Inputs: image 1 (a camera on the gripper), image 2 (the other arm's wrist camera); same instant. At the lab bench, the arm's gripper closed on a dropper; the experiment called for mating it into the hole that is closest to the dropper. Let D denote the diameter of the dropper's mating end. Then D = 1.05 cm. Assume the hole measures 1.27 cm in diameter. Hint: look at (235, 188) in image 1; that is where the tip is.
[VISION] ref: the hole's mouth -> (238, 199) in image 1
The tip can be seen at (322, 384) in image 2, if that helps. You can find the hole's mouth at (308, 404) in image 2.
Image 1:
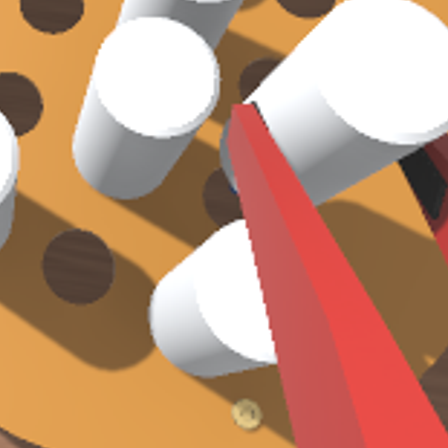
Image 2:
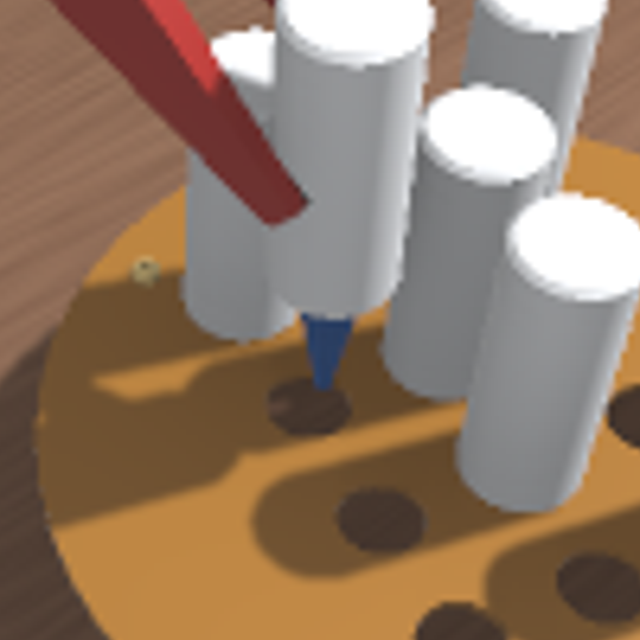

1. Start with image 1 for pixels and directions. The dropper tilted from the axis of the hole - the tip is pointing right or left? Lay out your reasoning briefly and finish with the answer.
Tip at (235, 188)
50 mm back along its center line: (336, 109)
If it were straight, that would be at (319, 107)
The difference has a component of 16.9 px right
At about 7.78 px/mm, that's 16.9 / 7.78 = 2.2 mm
Its back end leans asin(2.2 / 50) = 3° that way, so its tip points left
Answer: Left
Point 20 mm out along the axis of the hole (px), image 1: (266, 174)
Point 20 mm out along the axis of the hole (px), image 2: (320, 310)
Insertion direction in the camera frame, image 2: [-0.03, 0.62, 0.79]
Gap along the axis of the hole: 4.0 mm
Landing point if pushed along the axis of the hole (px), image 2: (320, 402)
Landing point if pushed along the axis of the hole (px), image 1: (230, 193)
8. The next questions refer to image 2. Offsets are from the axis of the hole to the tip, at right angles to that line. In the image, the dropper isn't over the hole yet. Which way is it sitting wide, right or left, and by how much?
Right, 1.6 mm
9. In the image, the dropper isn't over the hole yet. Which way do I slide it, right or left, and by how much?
Left, 1.6 mm
